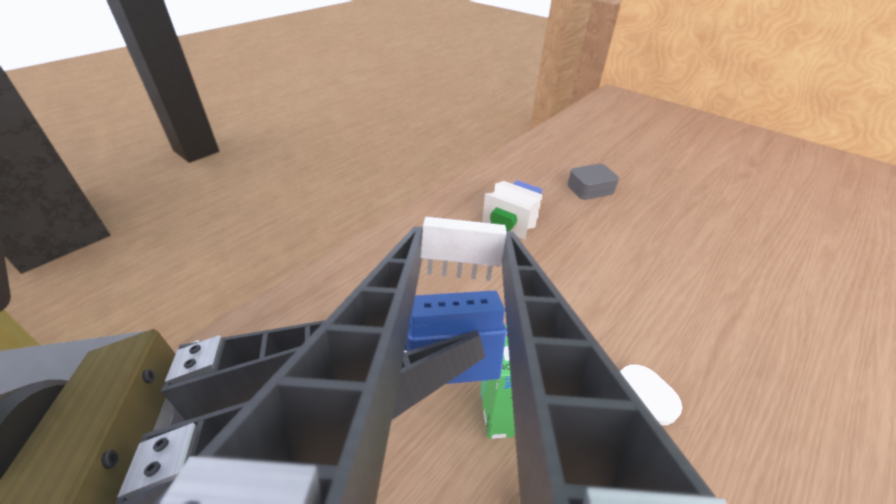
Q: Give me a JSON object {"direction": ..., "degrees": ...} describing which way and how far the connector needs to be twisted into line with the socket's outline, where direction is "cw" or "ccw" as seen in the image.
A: {"direction": "ccw", "degrees": 12}
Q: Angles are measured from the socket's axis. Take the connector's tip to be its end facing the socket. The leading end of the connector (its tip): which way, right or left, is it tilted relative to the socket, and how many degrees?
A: Left, 3°
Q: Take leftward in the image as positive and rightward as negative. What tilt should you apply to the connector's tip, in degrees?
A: -3°
